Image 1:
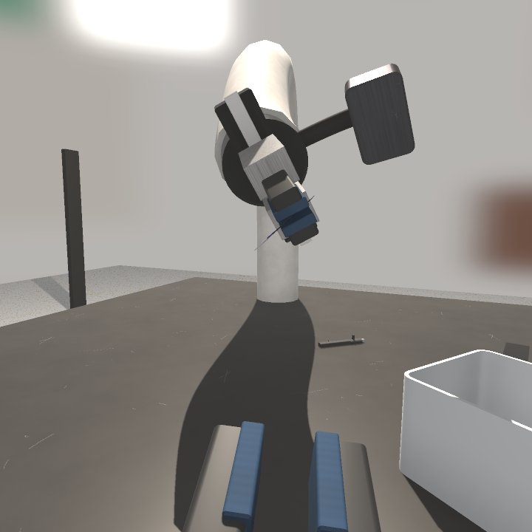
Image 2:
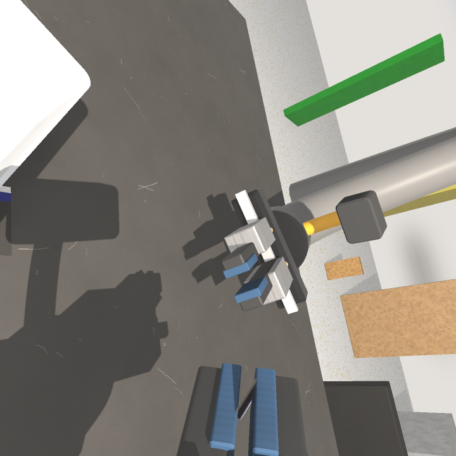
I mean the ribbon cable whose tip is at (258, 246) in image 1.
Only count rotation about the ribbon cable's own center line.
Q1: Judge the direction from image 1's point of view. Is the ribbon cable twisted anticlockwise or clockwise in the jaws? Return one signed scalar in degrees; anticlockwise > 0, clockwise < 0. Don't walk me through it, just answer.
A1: +29
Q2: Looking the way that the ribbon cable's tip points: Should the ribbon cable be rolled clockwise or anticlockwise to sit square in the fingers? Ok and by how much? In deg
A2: 29° anticlockwise
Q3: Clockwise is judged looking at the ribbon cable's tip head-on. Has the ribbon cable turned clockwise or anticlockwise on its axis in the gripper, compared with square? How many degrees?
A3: 29° anticlockwise
